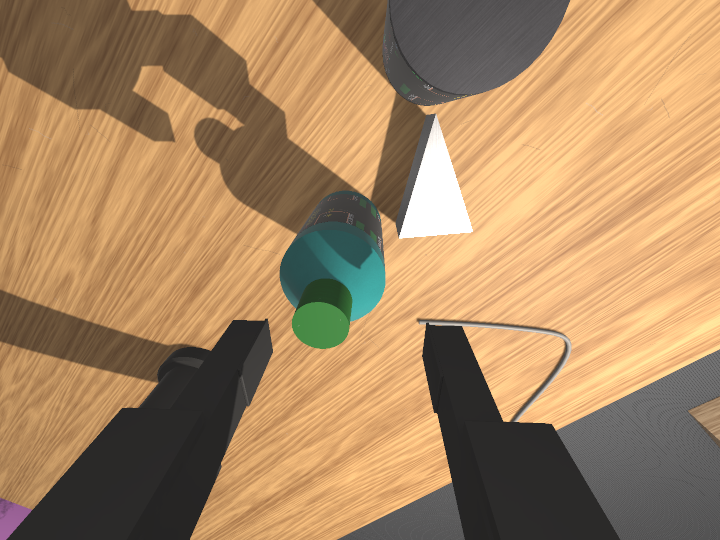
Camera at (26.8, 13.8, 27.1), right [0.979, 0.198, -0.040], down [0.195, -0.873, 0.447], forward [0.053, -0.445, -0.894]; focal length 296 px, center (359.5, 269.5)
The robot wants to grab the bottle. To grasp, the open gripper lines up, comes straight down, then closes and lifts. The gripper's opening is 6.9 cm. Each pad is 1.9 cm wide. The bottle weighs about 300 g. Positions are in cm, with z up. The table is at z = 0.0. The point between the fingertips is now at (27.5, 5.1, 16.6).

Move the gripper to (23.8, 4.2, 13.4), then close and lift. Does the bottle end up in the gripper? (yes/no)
no

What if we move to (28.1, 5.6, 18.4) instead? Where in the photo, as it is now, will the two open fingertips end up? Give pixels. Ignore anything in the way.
(271, 358) and (450, 364)

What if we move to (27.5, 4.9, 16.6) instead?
(270, 338) and (422, 342)

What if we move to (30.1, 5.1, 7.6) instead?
(344, 262) and (439, 264)

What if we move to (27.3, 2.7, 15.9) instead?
(266, 363) and (402, 367)
